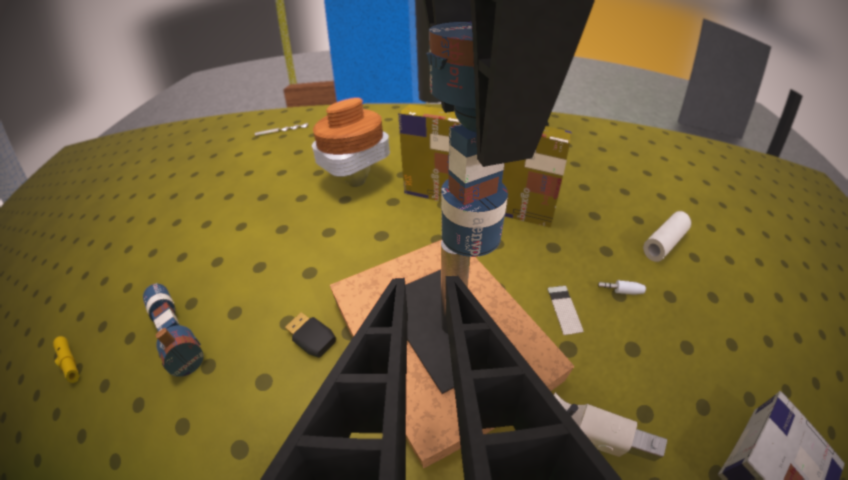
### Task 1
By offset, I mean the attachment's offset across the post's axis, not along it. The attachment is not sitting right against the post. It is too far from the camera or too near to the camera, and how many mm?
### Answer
Too near to the camera, by 8.9 mm.
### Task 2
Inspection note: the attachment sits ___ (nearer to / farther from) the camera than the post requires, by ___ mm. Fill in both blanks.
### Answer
Nearer to, 8.9 mm
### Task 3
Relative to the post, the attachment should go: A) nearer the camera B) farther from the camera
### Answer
B
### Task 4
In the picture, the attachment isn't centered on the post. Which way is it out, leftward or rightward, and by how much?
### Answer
Rightward, 5.5 mm
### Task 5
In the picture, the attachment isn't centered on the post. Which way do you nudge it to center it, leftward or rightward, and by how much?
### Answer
Leftward, 5.5 mm
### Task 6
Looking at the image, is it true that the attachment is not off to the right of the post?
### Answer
No
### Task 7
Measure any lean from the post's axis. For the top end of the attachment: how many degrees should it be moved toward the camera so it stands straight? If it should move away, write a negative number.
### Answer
-2°
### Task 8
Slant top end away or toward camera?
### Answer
away
